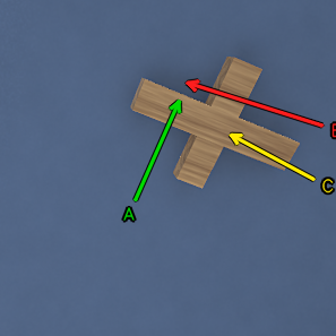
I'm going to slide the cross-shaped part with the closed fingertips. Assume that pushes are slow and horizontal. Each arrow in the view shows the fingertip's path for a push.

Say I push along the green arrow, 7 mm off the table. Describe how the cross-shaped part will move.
It slides, and turns clockwise by about 20° (seen from above).
